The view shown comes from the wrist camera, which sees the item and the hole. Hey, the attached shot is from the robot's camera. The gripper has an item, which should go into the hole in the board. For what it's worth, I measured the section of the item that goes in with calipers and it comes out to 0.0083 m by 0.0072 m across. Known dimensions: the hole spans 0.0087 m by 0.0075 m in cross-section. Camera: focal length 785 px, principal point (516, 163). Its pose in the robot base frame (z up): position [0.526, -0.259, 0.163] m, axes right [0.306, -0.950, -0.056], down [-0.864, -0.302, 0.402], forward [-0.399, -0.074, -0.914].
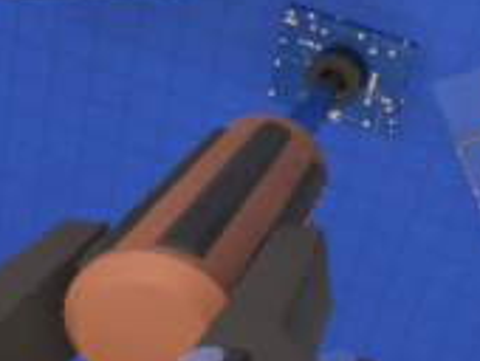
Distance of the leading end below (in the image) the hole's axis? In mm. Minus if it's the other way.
0.8

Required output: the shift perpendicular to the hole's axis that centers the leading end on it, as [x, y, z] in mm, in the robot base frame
[0.9, 0.0, 0.0]

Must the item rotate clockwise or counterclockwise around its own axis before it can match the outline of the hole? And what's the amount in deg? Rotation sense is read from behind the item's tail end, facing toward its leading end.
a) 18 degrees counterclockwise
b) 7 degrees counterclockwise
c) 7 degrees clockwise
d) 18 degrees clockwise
d

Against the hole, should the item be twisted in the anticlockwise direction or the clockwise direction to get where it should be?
clockwise

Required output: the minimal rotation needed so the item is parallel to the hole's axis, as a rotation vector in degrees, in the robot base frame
[-3, -2, 0]

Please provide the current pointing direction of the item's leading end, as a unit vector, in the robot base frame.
[-0.04, 0.05, -1.00]

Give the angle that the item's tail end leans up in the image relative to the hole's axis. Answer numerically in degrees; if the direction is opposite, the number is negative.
1

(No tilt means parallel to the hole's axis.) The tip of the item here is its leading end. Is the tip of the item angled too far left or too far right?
Too far left

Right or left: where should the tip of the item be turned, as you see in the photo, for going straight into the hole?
right

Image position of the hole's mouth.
(332, 81)

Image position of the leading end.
(327, 89)

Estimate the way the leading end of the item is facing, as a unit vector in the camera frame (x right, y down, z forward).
[-0.01, -0.38, 0.92]

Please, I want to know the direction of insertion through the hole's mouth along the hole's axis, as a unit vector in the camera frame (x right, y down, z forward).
[0.06, -0.40, 0.91]

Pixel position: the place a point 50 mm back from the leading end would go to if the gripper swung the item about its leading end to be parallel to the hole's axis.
(264, 161)

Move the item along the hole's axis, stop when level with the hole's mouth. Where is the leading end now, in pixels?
(331, 84)

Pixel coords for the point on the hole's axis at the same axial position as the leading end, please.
(327, 86)
